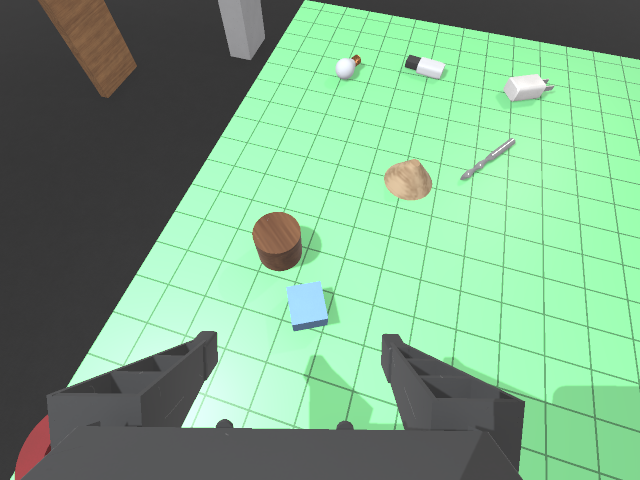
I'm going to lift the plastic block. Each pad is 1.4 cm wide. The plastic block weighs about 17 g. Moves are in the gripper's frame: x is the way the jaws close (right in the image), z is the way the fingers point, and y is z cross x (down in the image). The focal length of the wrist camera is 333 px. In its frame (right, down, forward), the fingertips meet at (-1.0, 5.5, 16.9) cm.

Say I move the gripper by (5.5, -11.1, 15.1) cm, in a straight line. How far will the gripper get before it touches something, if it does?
All the way

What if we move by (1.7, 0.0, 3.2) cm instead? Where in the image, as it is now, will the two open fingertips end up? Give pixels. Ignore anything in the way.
(262, 324) and (400, 326)

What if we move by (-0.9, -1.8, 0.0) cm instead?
(199, 312) and (365, 314)
